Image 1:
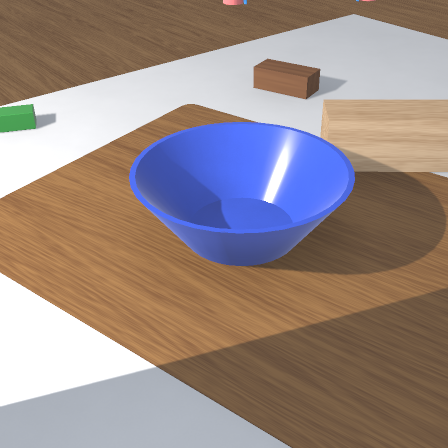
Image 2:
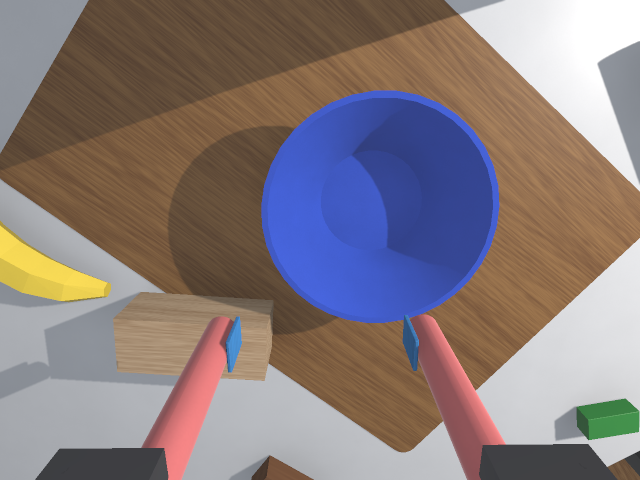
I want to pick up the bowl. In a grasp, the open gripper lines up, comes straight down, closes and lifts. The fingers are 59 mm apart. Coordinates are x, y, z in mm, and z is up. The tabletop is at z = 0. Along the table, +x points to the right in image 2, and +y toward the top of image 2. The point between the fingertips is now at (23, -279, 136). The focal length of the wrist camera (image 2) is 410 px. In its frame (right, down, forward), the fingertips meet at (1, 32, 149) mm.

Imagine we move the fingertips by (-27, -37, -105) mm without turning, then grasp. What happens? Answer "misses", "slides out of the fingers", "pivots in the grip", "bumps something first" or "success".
bumps something first

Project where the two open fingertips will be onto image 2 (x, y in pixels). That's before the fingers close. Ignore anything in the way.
(232, 299) and (325, 298)

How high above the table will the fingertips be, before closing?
31 mm

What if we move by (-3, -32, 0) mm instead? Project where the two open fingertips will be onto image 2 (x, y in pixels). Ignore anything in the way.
(238, 403) and (391, 402)

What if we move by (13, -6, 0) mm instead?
(278, 345) and (438, 343)

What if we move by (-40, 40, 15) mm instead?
(92, 237) and (288, 235)

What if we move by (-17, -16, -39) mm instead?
(220, 318) and (347, 317)

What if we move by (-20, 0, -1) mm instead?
(186, 329) and (347, 327)

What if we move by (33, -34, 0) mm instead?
(331, 407) and (483, 406)

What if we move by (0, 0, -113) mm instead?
(274, 240) and (368, 239)

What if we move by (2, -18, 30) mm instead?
(232, 430) and (425, 428)
